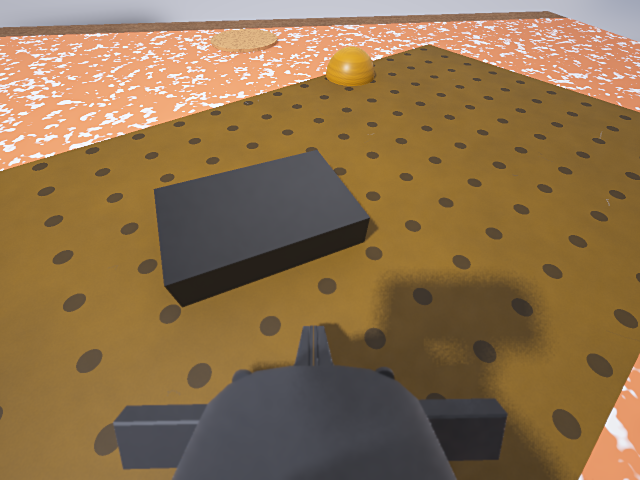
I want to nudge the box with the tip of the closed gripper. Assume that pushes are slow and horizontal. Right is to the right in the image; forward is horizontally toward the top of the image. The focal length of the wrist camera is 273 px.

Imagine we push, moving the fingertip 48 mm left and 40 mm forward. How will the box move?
It slides, and turns clockwise by about 15° (seen from above).

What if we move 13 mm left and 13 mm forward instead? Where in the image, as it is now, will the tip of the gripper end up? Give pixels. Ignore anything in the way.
[285, 301]

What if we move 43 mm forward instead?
[314, 252]

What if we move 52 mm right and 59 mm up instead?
[498, 251]
